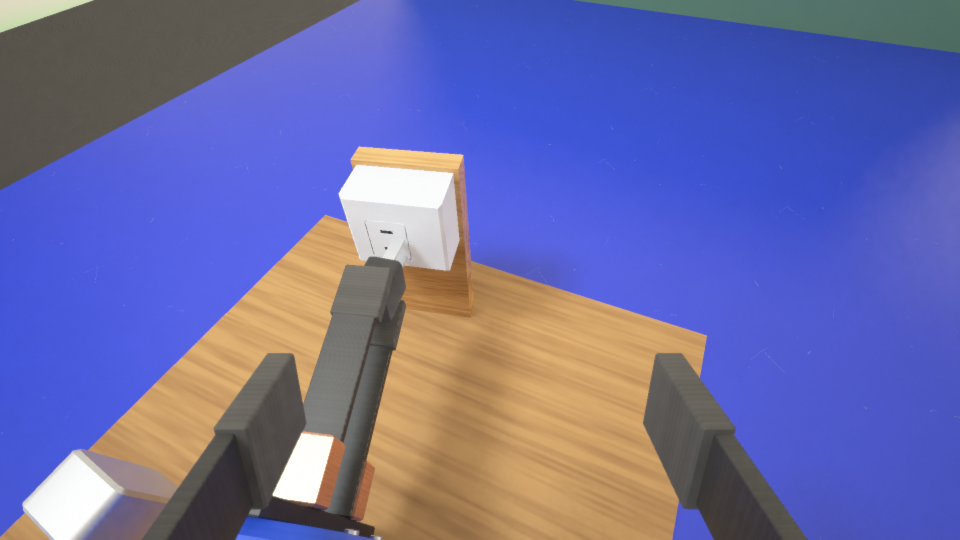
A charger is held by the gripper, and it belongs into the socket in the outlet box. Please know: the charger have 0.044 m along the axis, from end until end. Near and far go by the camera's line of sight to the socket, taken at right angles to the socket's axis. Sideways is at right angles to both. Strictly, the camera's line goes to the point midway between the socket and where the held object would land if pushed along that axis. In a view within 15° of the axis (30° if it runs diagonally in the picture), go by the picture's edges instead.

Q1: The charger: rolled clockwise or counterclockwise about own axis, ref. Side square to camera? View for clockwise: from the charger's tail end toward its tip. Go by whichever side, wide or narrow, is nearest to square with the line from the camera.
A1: Counterclockwise

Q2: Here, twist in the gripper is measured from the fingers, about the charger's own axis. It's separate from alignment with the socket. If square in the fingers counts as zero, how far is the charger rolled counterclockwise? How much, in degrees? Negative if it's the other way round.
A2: -1
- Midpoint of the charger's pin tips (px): [401, 247]
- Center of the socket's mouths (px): [388, 240]
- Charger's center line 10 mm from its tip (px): [394, 260]
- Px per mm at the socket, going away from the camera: 1.2
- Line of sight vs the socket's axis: 49 degrees
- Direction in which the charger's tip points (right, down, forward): [0.25, -0.71, 0.65]
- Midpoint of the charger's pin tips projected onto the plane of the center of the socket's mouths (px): [402, 244]
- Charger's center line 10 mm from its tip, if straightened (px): [395, 260]
